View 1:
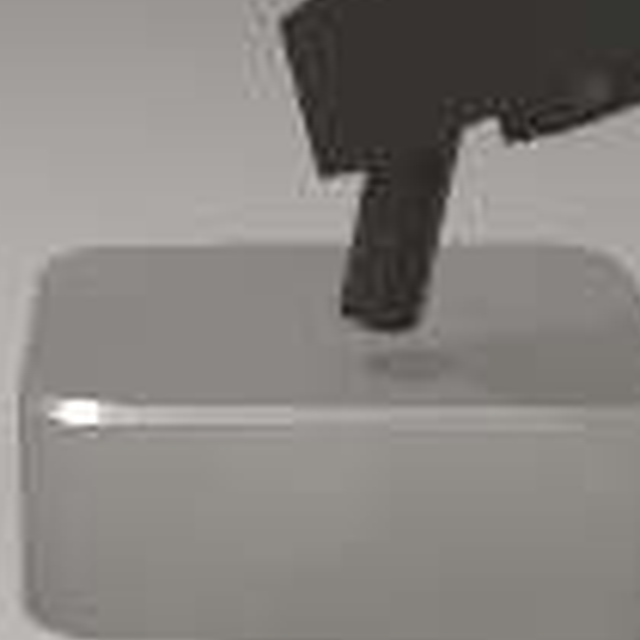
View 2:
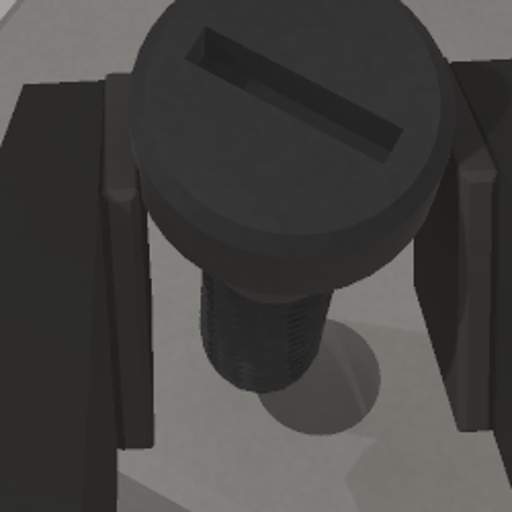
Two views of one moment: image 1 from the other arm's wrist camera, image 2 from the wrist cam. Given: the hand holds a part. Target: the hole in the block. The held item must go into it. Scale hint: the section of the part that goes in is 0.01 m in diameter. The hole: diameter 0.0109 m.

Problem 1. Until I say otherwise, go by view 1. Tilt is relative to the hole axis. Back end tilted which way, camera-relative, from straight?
Toward the camera.

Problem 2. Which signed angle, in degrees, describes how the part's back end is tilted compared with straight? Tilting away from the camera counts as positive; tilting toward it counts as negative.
-8.6°

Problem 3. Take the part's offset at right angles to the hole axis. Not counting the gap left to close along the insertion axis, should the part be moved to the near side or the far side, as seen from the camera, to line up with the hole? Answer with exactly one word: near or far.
far

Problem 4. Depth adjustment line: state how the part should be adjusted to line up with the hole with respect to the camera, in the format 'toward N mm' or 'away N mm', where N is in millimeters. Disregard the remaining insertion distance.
away 2.9 mm

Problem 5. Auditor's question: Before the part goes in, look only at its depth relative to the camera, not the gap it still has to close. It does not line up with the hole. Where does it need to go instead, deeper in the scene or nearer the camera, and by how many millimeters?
Deeper in the scene, 2.9 mm

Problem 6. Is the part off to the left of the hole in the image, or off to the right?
It's off to the left.

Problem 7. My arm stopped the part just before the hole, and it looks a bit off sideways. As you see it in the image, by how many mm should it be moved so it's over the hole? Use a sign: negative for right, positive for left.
-4.0 mm

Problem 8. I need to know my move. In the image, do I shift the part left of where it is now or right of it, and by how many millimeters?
Right of it, 4.0 mm

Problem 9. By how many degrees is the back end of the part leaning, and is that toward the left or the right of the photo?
7.8°, toward the right.
